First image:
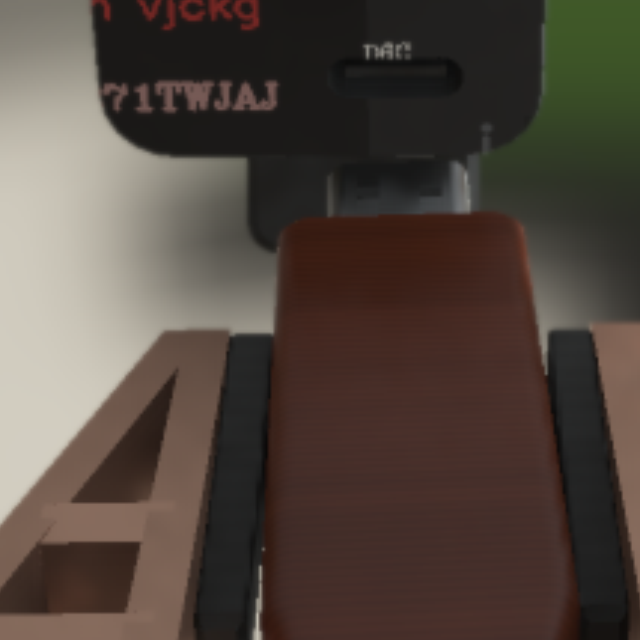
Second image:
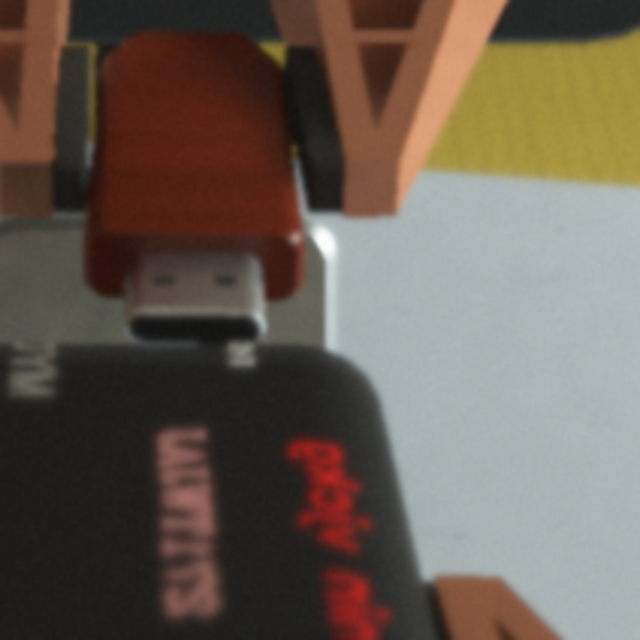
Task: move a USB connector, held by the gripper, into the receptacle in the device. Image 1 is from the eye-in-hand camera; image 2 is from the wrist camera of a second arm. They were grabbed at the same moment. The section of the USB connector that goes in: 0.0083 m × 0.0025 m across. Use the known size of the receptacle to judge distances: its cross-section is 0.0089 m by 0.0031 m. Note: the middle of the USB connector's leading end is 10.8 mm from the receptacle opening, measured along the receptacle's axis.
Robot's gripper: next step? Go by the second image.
It's lined up and straight, so guide it straight in.
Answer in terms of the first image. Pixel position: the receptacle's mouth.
(395, 77)
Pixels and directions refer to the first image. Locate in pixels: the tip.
(397, 176)
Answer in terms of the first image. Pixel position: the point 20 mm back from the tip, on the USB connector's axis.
(409, 408)
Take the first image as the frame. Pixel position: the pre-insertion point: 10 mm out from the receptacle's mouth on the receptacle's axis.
(394, 166)
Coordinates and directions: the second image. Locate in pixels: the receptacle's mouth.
(199, 441)
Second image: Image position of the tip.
(194, 328)
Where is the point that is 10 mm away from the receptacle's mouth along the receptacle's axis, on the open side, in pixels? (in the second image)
(191, 339)
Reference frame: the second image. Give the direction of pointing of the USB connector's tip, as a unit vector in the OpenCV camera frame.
[-0.03, 0.41, -0.91]
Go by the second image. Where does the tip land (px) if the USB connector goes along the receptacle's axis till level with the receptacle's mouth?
(203, 438)
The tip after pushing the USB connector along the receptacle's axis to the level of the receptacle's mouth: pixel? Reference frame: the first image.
(398, 80)
